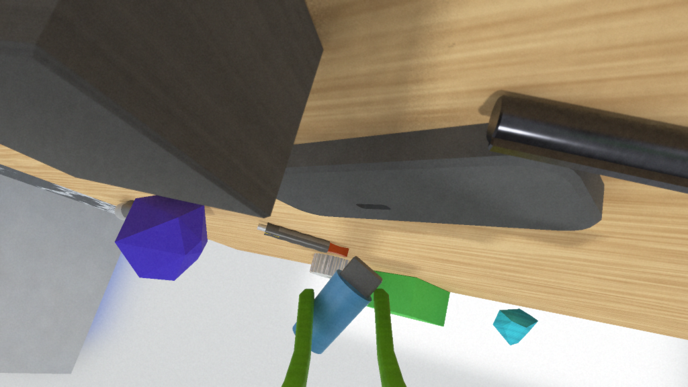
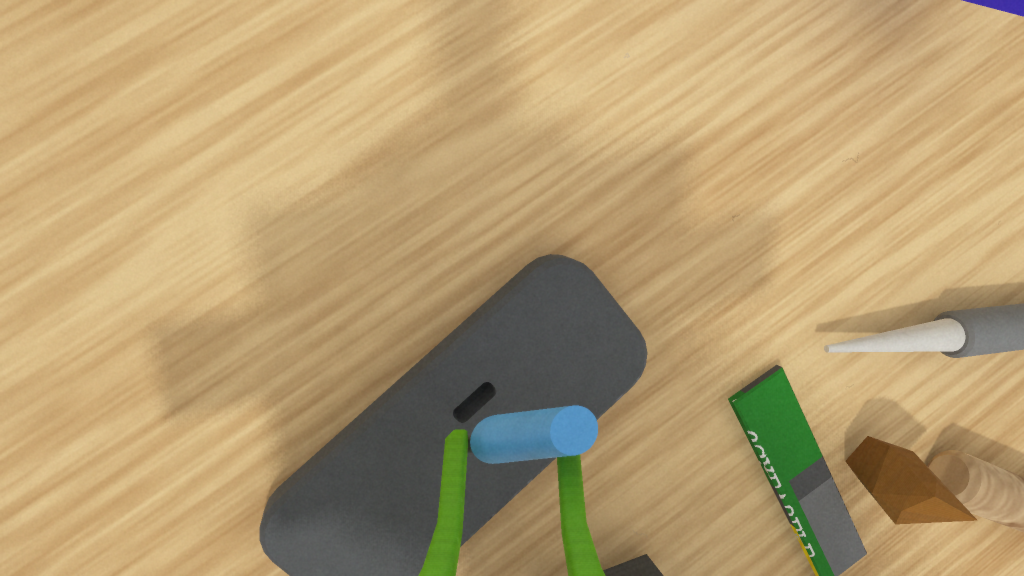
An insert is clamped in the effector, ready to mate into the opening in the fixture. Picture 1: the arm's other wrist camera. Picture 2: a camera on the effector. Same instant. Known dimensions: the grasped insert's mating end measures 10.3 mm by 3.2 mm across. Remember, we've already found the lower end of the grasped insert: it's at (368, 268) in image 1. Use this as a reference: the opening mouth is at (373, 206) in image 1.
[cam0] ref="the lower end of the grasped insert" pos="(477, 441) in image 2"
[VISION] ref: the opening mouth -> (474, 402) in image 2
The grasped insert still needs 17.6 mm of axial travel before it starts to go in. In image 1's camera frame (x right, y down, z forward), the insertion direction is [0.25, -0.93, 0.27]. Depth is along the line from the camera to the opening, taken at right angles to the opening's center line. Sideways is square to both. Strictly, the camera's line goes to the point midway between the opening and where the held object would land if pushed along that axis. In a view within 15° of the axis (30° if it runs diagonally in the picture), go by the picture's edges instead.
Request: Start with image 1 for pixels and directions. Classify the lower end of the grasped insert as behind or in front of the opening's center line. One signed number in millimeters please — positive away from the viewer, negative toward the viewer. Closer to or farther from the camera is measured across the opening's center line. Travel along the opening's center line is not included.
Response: -1.2
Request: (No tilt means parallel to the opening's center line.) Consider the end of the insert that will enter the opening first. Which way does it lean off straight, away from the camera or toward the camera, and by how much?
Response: Toward the camera, 24.5°
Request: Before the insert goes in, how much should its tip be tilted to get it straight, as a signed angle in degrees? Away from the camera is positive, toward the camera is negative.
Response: +24.5°
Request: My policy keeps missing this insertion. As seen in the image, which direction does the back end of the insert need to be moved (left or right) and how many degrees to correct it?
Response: Right, 25.7 degrees
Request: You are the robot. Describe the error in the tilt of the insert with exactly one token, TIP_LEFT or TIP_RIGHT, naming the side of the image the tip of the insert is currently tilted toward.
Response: TIP_RIGHT
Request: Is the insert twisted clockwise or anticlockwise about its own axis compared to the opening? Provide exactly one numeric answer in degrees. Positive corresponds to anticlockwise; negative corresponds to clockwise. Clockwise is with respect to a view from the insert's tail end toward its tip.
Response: -38.0
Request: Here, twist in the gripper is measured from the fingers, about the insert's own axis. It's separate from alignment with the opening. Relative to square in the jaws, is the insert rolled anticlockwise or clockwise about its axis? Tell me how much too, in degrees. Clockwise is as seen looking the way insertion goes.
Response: 15.4° anticlockwise
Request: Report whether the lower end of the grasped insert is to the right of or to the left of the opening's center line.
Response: Right
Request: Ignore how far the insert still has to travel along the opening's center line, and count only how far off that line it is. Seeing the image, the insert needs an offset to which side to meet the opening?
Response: The left
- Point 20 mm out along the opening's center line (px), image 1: (356, 274)
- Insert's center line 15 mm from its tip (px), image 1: (335, 307)
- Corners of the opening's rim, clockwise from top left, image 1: (354, 203), (384, 204), (393, 209), (362, 208)
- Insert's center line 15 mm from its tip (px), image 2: (525, 435)
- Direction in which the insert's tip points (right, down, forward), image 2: [-0.62, 0.25, 0.74]
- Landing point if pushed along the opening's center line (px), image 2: (462, 408)
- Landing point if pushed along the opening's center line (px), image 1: (383, 208)
